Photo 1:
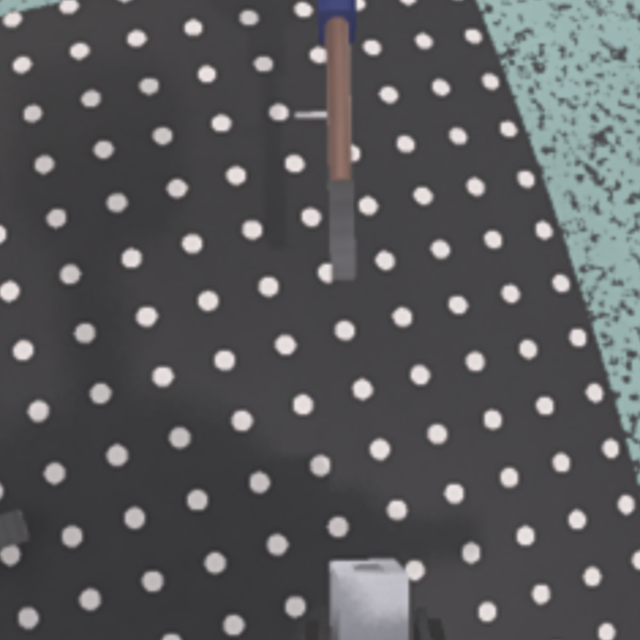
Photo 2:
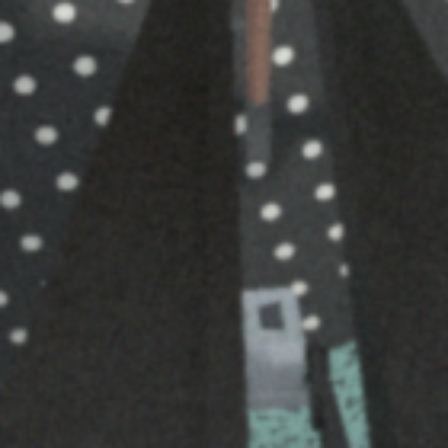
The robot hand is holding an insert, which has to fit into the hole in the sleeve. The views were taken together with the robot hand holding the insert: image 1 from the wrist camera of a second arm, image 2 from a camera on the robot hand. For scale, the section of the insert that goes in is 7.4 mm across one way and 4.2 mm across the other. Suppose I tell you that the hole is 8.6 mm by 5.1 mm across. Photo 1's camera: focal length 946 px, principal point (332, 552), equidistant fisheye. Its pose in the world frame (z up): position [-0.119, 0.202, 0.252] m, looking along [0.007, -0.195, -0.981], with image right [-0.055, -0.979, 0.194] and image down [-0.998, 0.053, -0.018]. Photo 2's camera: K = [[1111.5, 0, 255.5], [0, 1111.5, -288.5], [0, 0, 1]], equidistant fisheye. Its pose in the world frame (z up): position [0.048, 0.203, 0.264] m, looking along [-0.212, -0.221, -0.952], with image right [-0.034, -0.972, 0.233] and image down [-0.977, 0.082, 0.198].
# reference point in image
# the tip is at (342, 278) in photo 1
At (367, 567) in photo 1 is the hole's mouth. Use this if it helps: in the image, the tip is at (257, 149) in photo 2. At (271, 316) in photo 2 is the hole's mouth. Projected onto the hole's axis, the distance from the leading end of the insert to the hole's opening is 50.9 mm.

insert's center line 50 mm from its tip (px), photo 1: (336, 13)
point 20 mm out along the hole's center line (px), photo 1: (365, 454)
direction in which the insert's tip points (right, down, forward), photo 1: [0.02, 0.98, 0.18]
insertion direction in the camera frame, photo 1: [0.02, 0.99, 0.15]
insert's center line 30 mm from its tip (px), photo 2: (258, 24)
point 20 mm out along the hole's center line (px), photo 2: (272, 257)
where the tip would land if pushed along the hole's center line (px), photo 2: (256, 317)
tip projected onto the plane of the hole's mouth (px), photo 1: (349, 567)
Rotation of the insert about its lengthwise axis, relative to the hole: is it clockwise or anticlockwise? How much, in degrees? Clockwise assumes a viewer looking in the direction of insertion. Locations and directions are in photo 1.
Can't tell exactly from this view: probably between 17° clockwise and 12° anticlockwise. A closer look or another angle would help.
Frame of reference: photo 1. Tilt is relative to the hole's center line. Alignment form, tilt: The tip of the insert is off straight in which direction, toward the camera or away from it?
The tip is off straight by 2° away from the camera.
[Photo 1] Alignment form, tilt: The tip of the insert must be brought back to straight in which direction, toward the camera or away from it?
The tip must be brought back 2° toward the camera.
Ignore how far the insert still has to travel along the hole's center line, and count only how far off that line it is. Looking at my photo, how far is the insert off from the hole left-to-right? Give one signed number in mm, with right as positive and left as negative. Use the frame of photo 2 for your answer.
-3.1 mm
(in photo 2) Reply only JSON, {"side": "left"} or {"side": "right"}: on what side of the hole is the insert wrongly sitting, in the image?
{"side": "left"}
